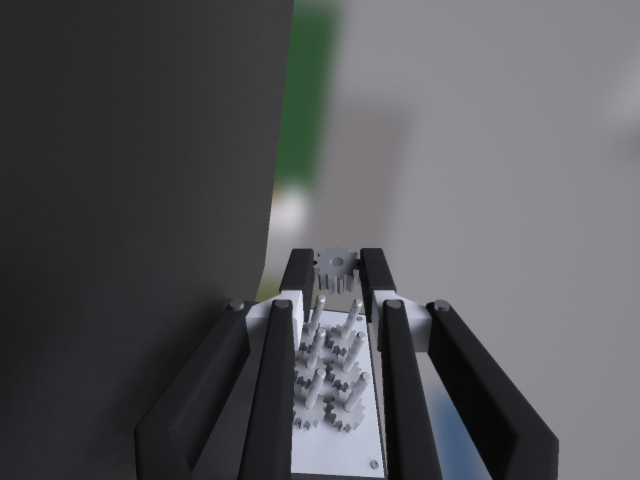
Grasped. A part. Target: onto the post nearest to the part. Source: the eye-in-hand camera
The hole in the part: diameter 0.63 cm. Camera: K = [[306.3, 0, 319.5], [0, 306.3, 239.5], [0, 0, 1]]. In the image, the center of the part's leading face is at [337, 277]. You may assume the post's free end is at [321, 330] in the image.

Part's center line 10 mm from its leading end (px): [336, 262]
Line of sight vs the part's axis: 42 degrees
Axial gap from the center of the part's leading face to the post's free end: 46.1 mm
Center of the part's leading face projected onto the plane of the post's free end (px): [321, 329]
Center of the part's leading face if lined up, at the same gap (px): [337, 278]
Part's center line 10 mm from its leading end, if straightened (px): [341, 263]
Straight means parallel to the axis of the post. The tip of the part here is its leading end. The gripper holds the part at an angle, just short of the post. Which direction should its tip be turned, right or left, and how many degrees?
Left, 12 degrees
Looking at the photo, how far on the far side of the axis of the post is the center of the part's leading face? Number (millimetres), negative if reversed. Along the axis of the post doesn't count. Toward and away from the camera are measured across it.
0.8
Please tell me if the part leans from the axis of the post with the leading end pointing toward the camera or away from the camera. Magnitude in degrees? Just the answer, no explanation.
Away, 3 degrees
